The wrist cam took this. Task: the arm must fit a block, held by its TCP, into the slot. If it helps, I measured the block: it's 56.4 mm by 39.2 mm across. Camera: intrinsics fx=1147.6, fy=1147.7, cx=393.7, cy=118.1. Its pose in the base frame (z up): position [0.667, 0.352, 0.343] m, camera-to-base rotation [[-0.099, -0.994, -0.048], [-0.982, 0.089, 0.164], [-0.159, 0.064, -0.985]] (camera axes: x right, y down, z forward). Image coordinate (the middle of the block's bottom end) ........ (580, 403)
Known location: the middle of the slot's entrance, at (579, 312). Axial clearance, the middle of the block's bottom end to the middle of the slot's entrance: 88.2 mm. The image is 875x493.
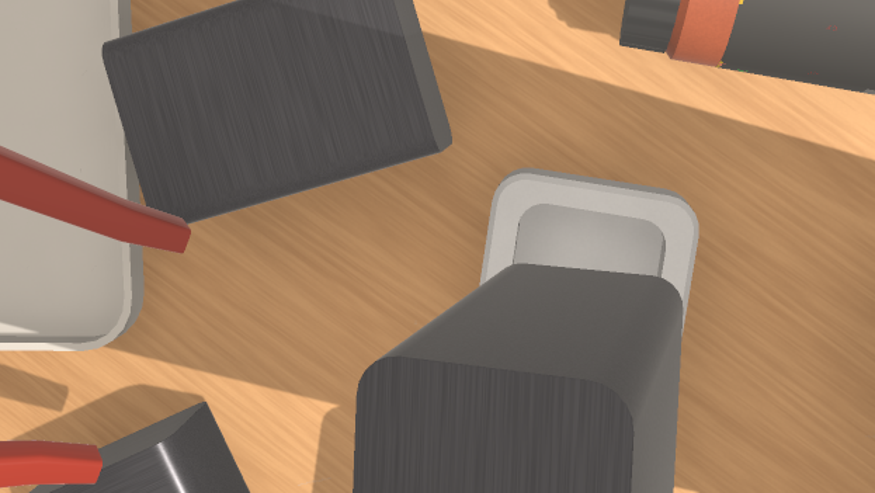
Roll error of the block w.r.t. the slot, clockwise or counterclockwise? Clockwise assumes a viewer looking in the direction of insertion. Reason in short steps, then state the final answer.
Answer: Across its leading end, its midline runs from (488, 391) to (677, 416)
Matched to the slot, that would run from (489, 381) to (676, 426)
So it's rolled about 6° counterclockwise
Final answer: counterclockwise

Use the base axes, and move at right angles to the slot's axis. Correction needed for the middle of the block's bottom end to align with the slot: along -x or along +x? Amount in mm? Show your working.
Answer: Move right ≈ -0.2 mm, along [-0.10, -1.00, 0.00]
Move down in the image ≈ 1.5 mm, along [-1.00, 0.10, 0.00]
x: -0.2 × -0.1 + 1.5 × -1.0 = -1.5 mm
Final answer: -x, 1.5 mm

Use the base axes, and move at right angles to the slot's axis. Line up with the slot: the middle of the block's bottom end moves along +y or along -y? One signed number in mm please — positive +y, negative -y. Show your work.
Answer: Move right ≈ -0.2 mm, along [-0.10, -1.00, 0.00]
Move down in the image ≈ 1.5 mm, along [-1.00, 0.10, 0.00]
y: -0.2 × -1.0 + 1.5 × 0.1 = 0.4 mm
Final answer: 0.4

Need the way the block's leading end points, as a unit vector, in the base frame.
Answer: [-0.04, -0.16, -0.99]

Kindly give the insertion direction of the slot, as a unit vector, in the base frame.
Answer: [0.00, 0.00, -1.00]

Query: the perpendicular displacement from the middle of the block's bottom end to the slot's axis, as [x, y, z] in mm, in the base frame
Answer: [-1.4, 0.4, 0.0]

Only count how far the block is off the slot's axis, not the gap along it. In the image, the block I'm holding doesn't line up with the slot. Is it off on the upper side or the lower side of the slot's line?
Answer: upper

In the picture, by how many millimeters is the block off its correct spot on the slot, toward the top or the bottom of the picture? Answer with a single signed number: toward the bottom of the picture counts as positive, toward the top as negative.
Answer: -1.5 mm

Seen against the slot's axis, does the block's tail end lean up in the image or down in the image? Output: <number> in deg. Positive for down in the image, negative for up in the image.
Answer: -1

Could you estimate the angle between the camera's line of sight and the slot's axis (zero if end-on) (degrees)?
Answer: 13°

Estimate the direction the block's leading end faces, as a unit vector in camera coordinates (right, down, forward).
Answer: [0.32, -0.04, 0.95]

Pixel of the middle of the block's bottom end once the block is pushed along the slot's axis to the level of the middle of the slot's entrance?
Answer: (580, 307)

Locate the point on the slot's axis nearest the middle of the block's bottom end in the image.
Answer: (579, 410)

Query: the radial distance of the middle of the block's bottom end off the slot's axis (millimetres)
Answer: 1.5 mm
